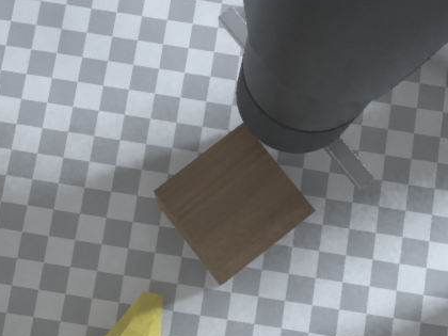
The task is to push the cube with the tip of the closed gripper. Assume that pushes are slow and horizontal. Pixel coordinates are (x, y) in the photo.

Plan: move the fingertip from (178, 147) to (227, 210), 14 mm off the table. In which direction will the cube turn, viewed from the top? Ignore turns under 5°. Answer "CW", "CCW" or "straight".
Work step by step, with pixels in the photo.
In the photo, it goes mostly down.
The center of mass is at (231, 208).
The push's line passes through the center of mass.
Pushing down, through the center of mass, slides it with almost no turn.
Answer: straight
